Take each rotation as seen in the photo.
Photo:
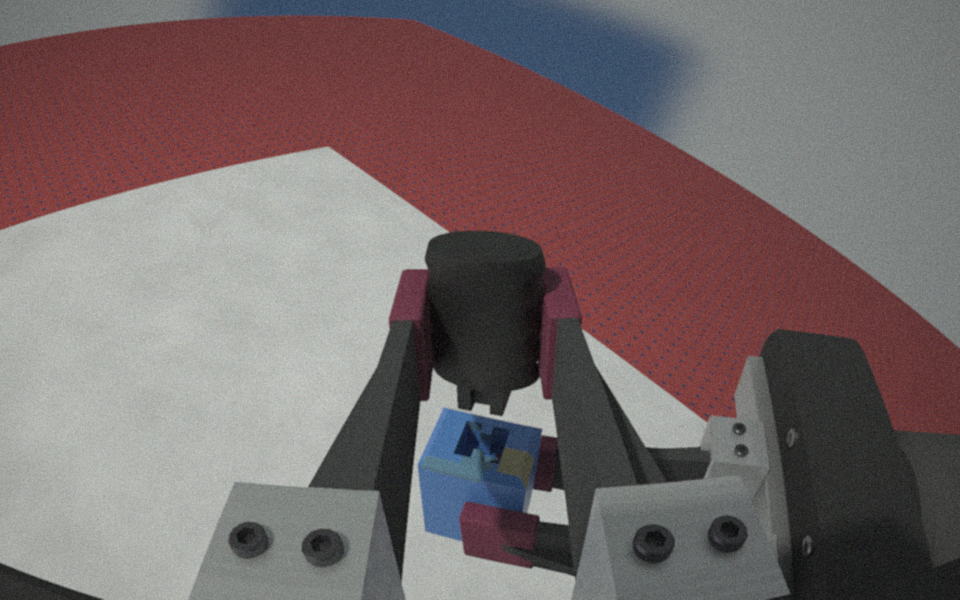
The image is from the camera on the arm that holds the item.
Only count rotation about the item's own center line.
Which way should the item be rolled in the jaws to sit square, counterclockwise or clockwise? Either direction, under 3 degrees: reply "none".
Counterclockwise
